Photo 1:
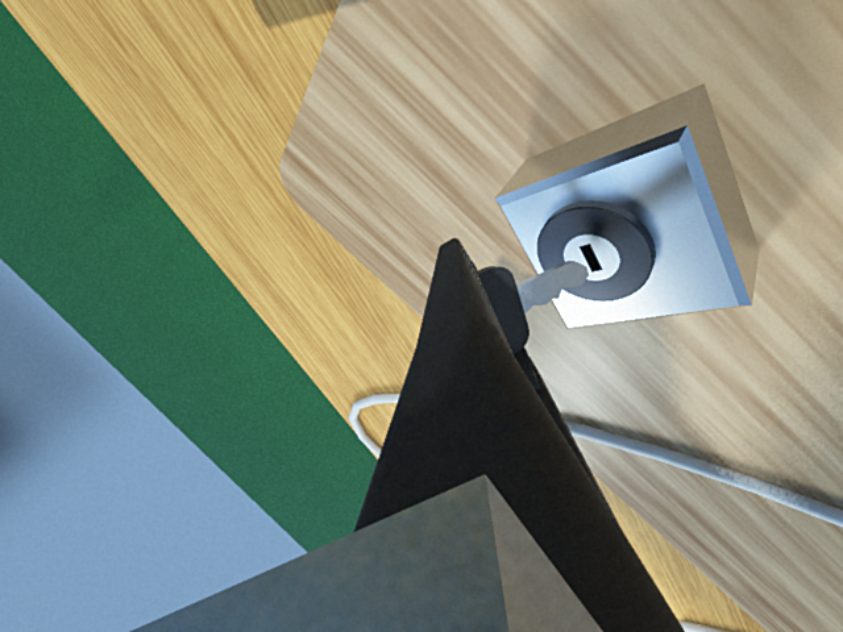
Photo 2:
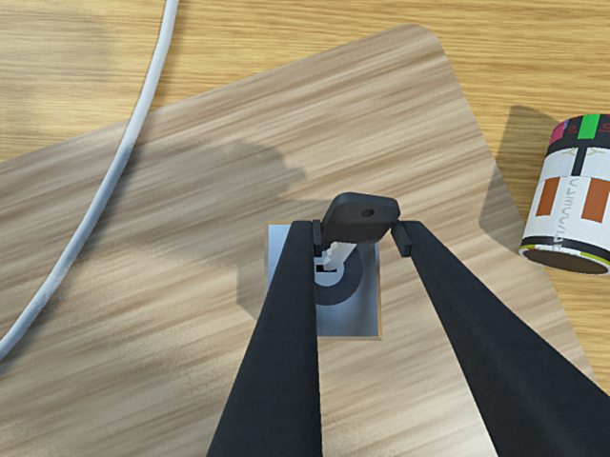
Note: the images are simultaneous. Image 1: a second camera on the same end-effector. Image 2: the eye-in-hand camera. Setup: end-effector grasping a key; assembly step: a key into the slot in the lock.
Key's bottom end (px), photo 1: [584, 271]
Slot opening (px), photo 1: [591, 258]
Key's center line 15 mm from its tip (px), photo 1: [535, 294]
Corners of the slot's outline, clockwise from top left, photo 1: [578, 246], [590, 243], [603, 269], [591, 272]
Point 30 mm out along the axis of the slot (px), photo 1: [551, 337]
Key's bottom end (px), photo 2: [326, 267]
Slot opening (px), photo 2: [326, 268]
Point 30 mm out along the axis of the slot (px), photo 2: [331, 265]
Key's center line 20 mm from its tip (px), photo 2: [346, 238]
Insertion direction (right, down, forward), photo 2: [0.00, 0.14, 0.99]
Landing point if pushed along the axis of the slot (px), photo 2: [326, 268]
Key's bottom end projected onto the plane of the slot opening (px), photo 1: [590, 258]
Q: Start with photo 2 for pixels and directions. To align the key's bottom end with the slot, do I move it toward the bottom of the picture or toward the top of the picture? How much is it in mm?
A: 0 mm
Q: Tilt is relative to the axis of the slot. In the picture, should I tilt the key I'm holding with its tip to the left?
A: No
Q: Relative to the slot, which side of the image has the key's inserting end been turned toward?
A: Left
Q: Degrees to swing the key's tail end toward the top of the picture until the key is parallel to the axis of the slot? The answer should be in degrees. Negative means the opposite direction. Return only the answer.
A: -27
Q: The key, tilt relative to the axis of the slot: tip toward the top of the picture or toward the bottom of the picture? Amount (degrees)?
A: 27 degrees down
